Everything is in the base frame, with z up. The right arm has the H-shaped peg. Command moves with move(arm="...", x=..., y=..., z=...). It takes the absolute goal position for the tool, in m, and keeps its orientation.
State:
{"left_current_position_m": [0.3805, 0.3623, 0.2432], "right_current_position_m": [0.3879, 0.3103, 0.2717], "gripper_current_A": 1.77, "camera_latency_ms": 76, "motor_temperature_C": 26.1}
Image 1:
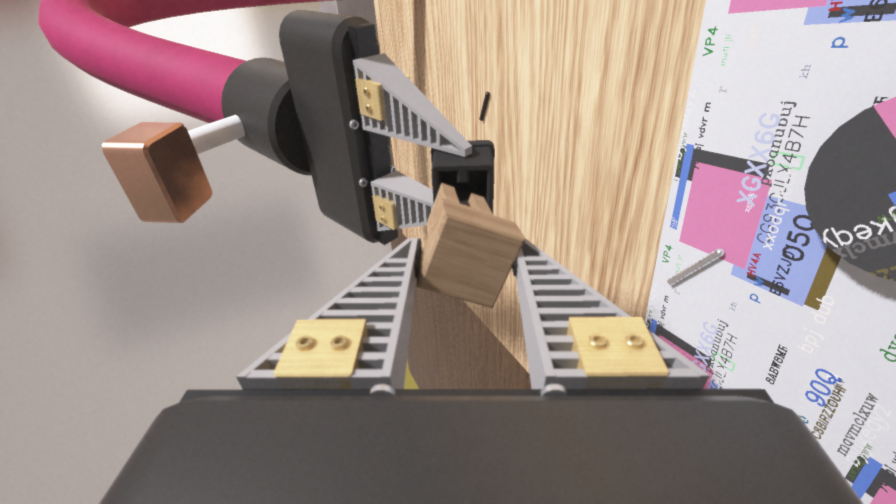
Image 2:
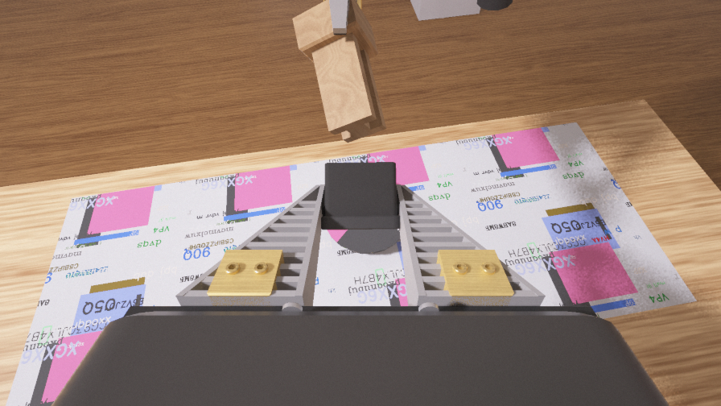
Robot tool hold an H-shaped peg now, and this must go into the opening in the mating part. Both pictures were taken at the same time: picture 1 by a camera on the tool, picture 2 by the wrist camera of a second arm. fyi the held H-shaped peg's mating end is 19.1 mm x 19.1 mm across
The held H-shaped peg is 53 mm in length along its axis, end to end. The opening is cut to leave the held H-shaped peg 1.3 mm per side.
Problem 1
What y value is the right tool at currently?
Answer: 0.3103
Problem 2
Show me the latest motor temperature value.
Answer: 26.1 C
